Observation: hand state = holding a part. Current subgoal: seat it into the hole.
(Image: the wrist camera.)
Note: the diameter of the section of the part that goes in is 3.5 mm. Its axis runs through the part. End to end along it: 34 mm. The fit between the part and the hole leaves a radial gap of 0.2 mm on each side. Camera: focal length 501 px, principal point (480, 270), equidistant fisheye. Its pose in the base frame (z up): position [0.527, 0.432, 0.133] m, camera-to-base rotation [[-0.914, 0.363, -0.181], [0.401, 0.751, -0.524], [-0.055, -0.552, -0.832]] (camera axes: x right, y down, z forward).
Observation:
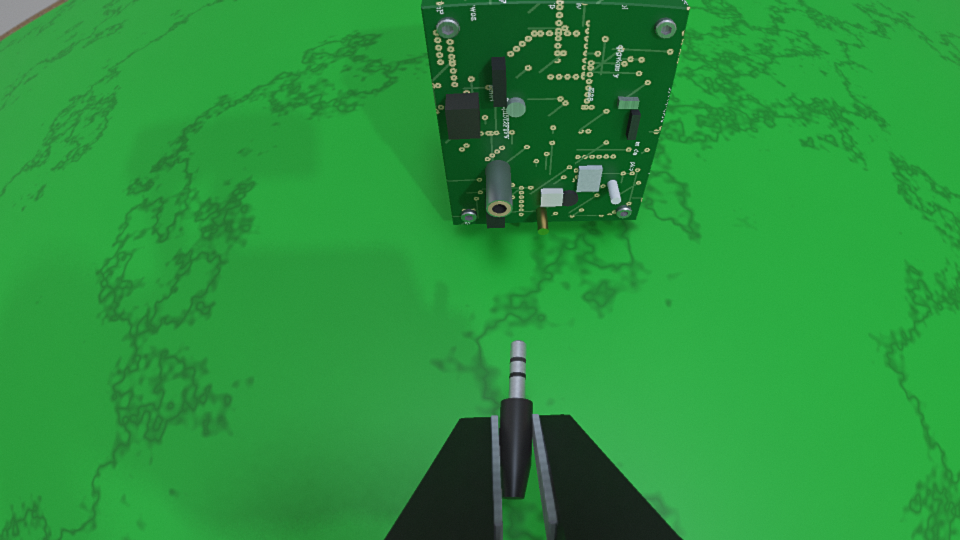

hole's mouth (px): (499, 208)
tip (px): (518, 342)
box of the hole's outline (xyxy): [492, 203, 506, 213]
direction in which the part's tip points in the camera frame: [0.06, -0.83, 0.55]
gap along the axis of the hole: 39.6 mm
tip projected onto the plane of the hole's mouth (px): (511, 204)
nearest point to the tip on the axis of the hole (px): (503, 345)

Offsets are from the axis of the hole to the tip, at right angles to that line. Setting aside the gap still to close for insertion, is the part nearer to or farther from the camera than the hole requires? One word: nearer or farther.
nearer

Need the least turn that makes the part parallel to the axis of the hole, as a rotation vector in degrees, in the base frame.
[0, 0, 4]

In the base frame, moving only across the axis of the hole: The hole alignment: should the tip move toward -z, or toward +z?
-z

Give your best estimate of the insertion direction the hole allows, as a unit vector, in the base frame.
[-0.40, -0.92, 0.00]
